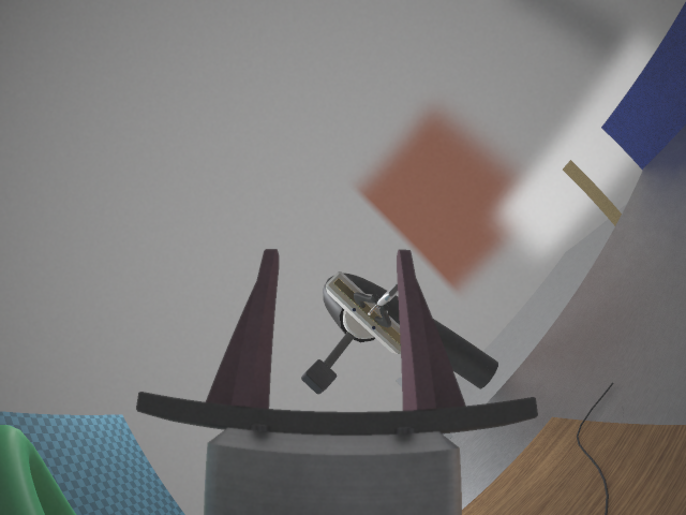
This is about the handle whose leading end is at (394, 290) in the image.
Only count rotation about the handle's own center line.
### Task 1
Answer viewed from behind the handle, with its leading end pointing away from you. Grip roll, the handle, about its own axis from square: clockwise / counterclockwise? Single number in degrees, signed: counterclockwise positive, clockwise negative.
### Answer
1
